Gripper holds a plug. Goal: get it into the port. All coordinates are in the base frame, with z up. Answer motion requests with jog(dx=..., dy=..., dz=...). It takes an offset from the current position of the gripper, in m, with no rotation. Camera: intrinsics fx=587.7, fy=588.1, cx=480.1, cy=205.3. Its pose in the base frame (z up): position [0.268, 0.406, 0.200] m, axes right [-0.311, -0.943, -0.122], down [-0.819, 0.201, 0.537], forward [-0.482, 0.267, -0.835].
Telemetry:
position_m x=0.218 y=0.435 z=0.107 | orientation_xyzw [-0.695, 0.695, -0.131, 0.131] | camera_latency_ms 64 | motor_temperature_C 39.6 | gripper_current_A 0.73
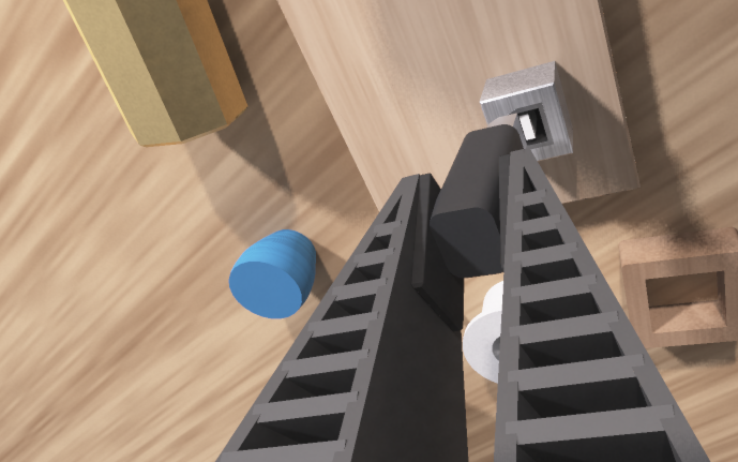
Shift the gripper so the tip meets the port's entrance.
jog(dx=-0.003, dy=-0.003, dz=-0.007)
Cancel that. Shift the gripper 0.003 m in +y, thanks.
jog(dx=0.000, dy=0.003, dz=0.000)
